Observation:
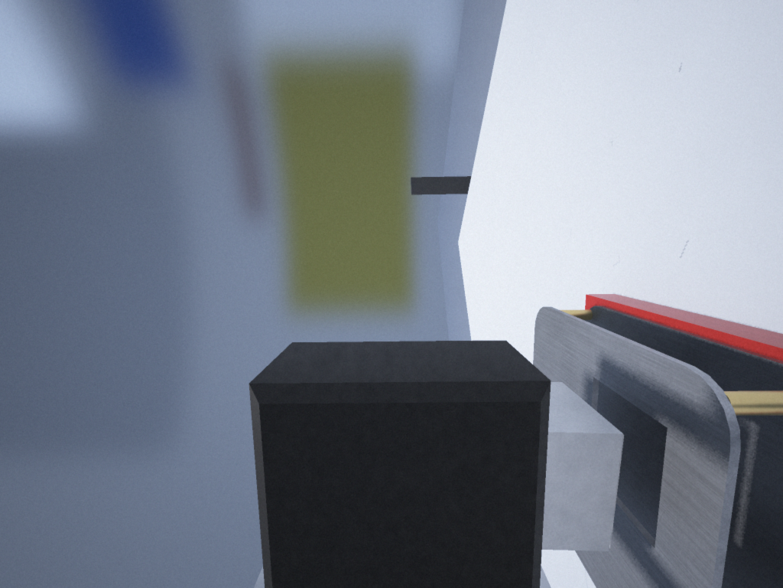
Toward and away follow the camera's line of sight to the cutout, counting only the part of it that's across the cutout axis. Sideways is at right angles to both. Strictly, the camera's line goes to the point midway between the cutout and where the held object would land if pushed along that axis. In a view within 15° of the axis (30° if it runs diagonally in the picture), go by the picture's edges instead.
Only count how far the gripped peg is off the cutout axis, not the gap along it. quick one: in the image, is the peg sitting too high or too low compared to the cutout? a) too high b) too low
b
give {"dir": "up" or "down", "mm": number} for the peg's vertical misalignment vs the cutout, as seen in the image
{"dir": "down", "mm": 1.1}
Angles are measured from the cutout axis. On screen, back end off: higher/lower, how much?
Higher, 2°
